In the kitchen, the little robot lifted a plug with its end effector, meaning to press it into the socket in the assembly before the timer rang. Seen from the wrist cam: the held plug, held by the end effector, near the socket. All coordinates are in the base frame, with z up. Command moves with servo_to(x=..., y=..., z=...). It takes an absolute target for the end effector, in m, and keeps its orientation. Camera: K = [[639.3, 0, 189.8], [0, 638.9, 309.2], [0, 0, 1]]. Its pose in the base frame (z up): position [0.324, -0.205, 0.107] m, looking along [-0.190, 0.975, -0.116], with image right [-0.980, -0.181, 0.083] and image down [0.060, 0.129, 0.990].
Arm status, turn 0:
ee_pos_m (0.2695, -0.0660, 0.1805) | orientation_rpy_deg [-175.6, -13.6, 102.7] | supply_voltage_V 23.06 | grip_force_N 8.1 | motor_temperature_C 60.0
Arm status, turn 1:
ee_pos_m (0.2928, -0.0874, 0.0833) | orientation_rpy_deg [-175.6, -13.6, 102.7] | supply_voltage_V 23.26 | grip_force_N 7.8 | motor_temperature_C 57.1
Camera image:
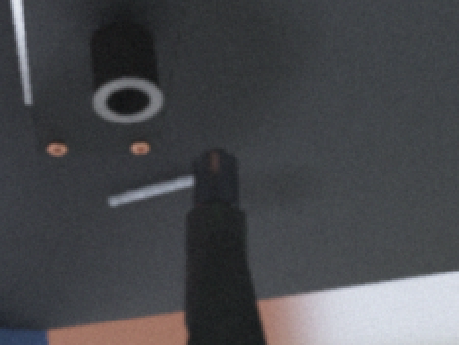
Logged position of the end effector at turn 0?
(0.2695, -0.0660, 0.1805)
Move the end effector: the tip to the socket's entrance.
servo_to(x=0.3090, y=-0.0791, z=0.0674)
